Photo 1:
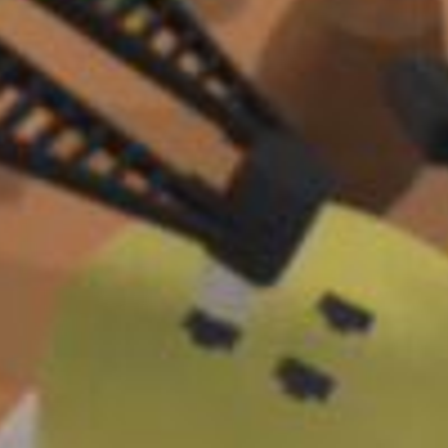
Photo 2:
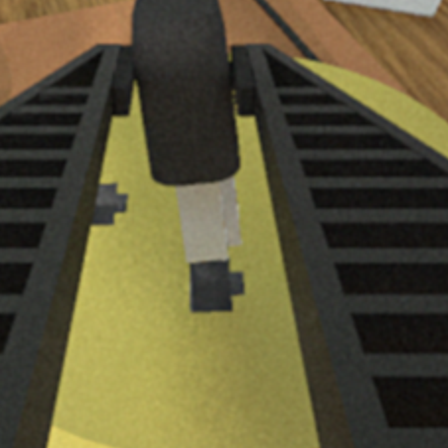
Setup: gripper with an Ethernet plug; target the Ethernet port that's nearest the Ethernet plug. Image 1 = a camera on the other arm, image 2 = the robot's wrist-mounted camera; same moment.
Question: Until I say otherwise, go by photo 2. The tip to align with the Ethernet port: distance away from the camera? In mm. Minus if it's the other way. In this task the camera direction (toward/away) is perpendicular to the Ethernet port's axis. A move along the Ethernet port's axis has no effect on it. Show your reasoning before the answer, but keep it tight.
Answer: Photo 2: tip at (207, 241), Ethernet port at (210, 284)
Photo 1: tip at (218, 298), Ethernet port at (212, 328)
Let g be the gap along the axis, d the offset away from photo 2's camera, and s the offset to the right in photo 2
s ≈ -0.1 mm
In photo 2 it looks 6.8 mm out along the axis: 0.69 g + 0.72 d = 6.8
In photo 1 it looks 0.1 mm across the axis (right is positive): 0.95 d - 0.32 s = 0.1
Solving: g = 9.8 mm, d = 0.1 mm
Answer: -0.1
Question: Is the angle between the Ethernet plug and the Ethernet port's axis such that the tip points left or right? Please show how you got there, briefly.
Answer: Tip at (207, 241)
30 mm back along its center line: (184, 71)
If it were straight, that would be at (198, 87)
The difference has a component of 13.9 px left
At about 6.66 px/mm, that's 13.9 / 6.66 = 2.1 mm
Its tail end leans asin(2.1 / 30) = 4° that way, so its tip points right
Answer: right
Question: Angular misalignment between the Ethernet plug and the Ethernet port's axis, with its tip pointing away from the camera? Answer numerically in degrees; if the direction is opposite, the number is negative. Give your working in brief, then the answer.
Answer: If it were straight, the Ethernet plug would be seen about 47° from end-on
It's seen about 57° from end-on
Its tail end leans 57 - 47 = 10° away from the camera, so its tip points towards the camera
Answer: -10
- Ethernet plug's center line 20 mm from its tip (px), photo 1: (252, 236)
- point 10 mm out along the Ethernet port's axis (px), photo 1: (218, 296)
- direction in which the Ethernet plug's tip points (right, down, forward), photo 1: [-0.27, 0.75, 0.61]
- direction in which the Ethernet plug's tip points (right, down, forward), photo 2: [0.13, 0.95, 0.30]
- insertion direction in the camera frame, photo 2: [0.06, 0.88, 0.47]
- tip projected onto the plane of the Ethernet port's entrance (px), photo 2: (210, 283)
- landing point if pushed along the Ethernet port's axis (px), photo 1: (212, 328)
